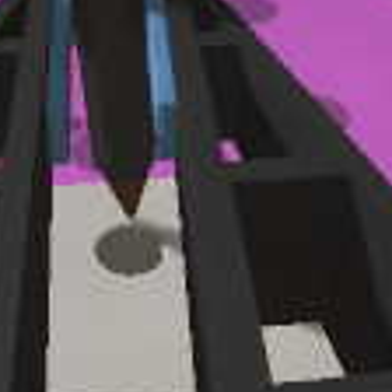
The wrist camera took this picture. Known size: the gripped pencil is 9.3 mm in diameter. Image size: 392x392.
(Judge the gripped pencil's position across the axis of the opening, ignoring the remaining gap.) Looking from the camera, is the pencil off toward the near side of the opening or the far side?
Far side

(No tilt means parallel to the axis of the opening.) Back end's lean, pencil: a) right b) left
b

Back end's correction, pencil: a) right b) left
a

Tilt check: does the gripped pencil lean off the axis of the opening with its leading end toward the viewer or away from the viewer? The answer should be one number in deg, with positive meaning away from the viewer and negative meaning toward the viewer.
3.6
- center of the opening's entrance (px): [131, 248]
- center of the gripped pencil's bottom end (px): [131, 217]
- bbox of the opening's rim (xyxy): [96, 224, 165, 274]
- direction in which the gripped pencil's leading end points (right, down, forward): [0.11, 0.83, 0.55]

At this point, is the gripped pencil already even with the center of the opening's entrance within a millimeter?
yes
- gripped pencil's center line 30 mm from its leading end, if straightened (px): [128, 57]
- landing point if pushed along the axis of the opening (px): [131, 218]
